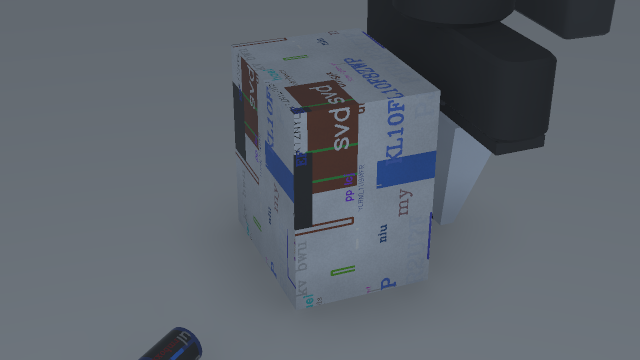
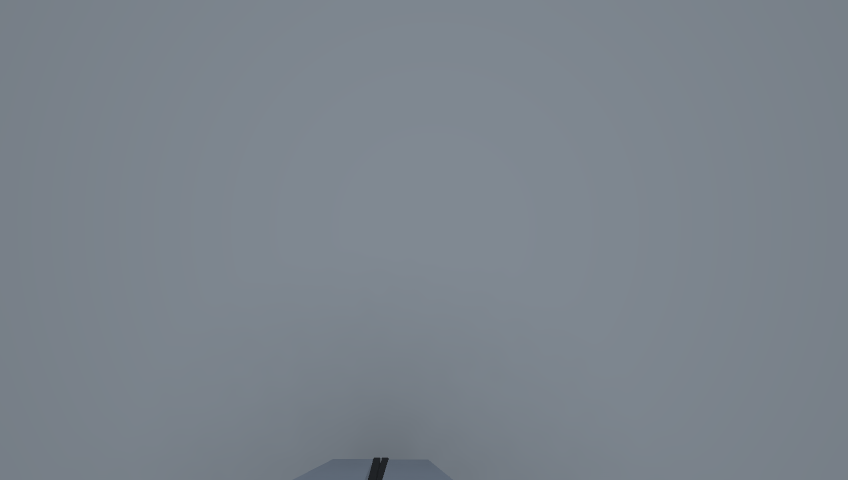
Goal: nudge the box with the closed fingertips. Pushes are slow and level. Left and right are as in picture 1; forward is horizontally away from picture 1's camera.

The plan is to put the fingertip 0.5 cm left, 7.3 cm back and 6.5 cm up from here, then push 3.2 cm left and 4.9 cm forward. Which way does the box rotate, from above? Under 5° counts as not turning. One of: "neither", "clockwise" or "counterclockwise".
counterclockwise
